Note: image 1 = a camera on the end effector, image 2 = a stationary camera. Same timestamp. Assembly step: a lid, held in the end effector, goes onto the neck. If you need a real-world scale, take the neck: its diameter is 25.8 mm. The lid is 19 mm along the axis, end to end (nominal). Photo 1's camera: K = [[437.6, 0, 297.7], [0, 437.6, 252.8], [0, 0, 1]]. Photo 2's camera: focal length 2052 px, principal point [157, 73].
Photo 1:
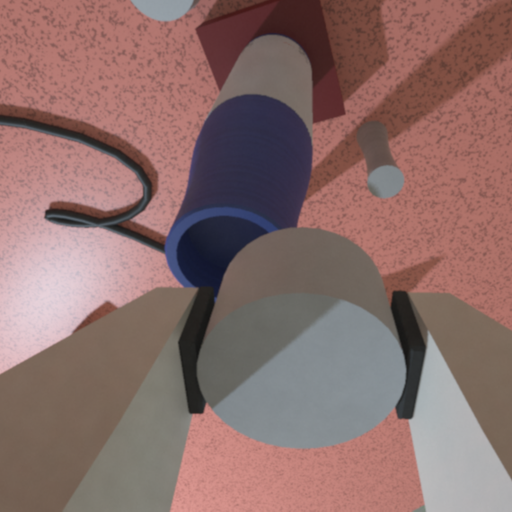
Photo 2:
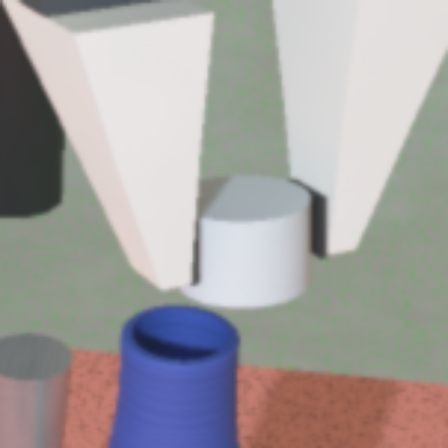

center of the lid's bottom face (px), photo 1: [302, 300]
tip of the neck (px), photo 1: [230, 261]
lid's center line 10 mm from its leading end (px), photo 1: [301, 336]
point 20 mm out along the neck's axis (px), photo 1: [212, 337]
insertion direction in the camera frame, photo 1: [0.02, -0.60, 0.80]
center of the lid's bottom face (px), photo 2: [243, 281]
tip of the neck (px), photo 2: [180, 334]
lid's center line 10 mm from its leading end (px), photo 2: [242, 239]
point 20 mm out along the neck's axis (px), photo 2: [184, 253]
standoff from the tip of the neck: 10 mm
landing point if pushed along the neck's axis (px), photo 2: [240, 322]
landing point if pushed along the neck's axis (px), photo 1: [303, 264]

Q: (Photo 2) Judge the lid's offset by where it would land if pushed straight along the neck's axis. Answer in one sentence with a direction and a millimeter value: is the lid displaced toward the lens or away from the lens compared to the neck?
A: It is displaced 7 mm away from the lens.

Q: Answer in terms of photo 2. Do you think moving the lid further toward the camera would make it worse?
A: No

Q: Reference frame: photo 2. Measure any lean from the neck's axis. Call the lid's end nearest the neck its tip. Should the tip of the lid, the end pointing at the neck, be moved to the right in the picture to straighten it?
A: No

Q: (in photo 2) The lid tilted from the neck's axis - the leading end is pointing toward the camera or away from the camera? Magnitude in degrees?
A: toward, 7°

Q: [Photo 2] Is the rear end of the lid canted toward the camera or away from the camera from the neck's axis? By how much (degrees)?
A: away, 7°
